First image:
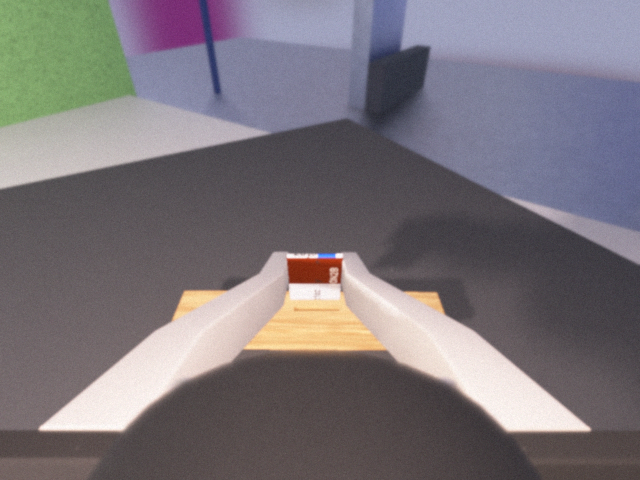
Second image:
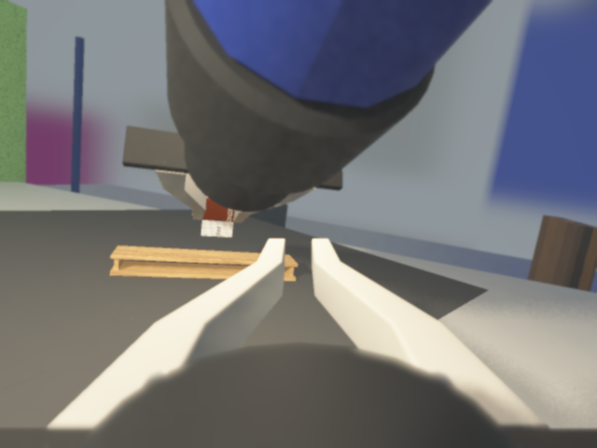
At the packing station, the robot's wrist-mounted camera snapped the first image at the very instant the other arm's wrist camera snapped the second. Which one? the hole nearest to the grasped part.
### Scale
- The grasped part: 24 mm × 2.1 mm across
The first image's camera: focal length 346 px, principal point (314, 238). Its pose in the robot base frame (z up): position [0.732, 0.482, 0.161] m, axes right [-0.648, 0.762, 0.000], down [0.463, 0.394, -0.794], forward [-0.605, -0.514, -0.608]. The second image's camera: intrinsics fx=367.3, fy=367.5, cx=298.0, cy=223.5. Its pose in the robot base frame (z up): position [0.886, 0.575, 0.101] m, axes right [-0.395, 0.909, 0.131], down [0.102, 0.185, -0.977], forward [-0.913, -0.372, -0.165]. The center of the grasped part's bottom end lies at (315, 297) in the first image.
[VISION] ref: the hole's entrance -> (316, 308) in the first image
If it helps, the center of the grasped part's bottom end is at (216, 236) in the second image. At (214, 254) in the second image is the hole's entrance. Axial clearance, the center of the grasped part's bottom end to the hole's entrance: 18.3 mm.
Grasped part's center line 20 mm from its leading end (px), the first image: (314, 273)
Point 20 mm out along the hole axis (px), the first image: (317, 282)
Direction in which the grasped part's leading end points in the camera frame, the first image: [0.00, 0.69, 0.73]
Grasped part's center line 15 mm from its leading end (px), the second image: (218, 218)
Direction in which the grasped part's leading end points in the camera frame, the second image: [-0.17, 0.93, 0.32]
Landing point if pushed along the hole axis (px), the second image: (214, 257)
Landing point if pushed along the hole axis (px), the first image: (314, 321)
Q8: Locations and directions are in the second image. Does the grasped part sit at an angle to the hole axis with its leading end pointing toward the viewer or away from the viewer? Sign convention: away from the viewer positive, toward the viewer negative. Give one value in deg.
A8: 9
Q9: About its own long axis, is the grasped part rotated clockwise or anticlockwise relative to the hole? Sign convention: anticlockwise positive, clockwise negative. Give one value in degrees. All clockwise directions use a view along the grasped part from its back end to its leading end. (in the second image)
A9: 0
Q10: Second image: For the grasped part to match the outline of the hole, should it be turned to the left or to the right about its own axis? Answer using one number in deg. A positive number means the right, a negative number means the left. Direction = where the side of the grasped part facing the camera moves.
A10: 0
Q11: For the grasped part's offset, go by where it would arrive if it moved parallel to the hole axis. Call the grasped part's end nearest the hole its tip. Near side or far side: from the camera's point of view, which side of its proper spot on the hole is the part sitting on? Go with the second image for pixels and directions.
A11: Near side
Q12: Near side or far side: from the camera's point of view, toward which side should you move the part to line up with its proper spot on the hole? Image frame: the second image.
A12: Far side
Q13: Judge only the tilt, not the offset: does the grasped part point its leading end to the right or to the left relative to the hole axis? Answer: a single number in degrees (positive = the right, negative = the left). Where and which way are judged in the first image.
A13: 0
